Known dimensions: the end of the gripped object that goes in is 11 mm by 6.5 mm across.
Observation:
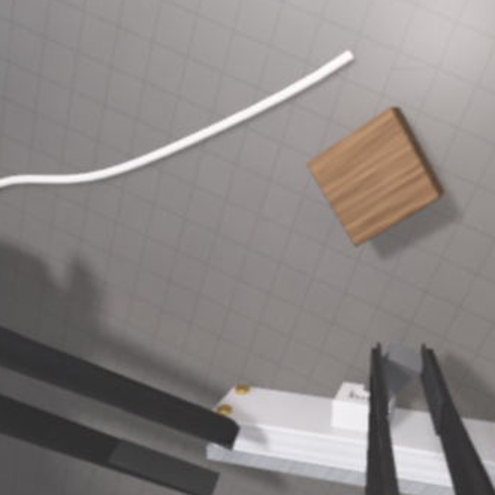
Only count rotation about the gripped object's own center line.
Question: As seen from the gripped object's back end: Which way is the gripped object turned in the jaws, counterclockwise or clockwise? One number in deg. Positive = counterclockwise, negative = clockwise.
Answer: -14

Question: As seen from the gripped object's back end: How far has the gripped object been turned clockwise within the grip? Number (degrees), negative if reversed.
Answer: 14

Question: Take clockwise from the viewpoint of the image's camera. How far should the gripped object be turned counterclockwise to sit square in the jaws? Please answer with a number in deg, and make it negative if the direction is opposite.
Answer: 14
